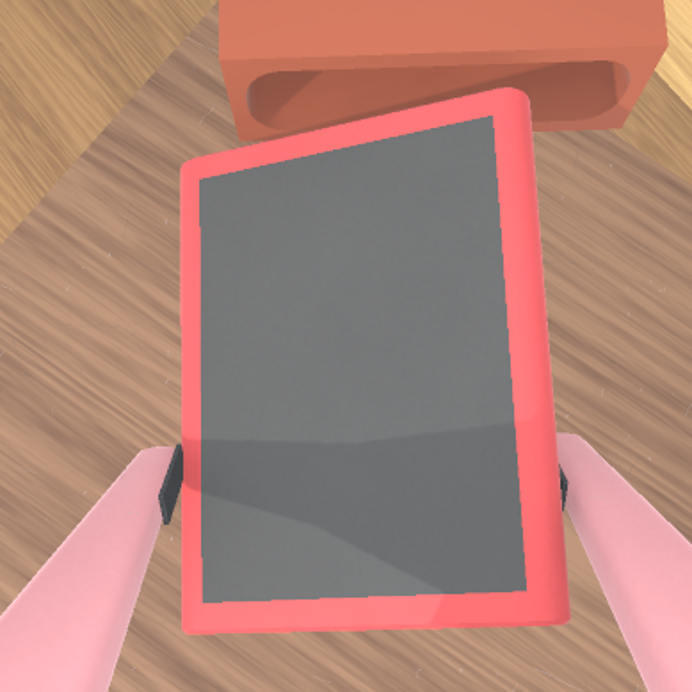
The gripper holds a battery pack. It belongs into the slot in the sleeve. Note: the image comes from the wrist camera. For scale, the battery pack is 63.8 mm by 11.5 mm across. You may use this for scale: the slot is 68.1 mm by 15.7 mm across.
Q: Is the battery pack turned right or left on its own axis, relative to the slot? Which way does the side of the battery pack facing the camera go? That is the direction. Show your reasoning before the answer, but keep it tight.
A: Across its leading end, its midline runs from (191, 176) to (524, 102)
Matched to the slot, that would run from (172, 147) to (520, 135)
So it's rolled about 17° left
Answer: Left
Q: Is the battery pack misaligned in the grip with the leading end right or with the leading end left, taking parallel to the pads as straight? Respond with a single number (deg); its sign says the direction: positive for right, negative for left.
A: 0
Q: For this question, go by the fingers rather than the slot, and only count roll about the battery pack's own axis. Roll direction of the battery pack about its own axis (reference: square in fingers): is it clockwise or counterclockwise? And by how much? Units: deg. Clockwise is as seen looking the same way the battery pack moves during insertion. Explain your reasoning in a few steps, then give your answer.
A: Across its leading end, its midline runs from (191, 176) to (524, 102)
Square in the fingers, that would run from (172, 147) to (520, 135)
So it's rolled about 17° counterclockwise
Answer: Counterclockwise, 17°
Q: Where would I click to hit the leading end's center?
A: (346, 141)
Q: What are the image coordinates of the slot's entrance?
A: (436, 97)
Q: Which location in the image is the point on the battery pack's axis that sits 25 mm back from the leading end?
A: (351, 273)
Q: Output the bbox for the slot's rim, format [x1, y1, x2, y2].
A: [241, 59, 642, 131]
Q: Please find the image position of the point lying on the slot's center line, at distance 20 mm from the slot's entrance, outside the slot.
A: (442, 200)
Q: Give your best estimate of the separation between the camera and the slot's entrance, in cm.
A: 15.0 cm
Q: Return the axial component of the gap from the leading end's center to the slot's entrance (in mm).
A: 7.7 mm
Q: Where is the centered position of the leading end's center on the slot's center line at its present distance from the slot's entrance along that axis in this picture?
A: (438, 136)
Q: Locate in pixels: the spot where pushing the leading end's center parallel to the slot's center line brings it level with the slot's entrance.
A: (345, 102)
